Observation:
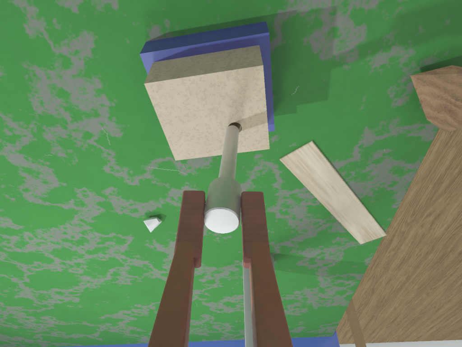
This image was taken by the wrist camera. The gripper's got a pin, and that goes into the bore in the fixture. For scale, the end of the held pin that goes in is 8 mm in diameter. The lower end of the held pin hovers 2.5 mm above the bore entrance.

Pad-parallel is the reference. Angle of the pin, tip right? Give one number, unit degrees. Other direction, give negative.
4
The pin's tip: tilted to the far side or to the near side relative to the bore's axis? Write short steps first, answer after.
If it were straight, the pin would be seen about 37° from end-on
It's seen about 29° from end-on
Its rear end leans 37 - 29 = 8° to the near side, so its tip points to the far side
Answer: Far side
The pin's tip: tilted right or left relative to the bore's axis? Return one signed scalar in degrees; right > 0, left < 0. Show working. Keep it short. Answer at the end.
Tip at (232, 130)
50 mm back along its center line: (226, 181)
If it were straight, that would be at (233, 192)
The difference has a component of 7.0 px left
At about 2.06 px/mm, that's 7.0 / 2.06 = 3.4 mm
Its rear end leans asin(3.4 / 50) = 4° that way, so its tip points right
Answer: 4
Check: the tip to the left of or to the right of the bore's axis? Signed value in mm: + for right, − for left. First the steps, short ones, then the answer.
Tip at (232, 130), bore at (234, 128)
Gap along the axis ≈ 2.5 mm
Pushed straight in, it lands at (232, 127)
Its miss has a component of 2.3 px left
Scale that way ≈ 1.6 px/mm
Offset = 2.3 / 1.6 = 1.4 mm
Answer: -1.4
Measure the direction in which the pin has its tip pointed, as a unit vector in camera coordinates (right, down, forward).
[0.07, -0.61, 0.79]
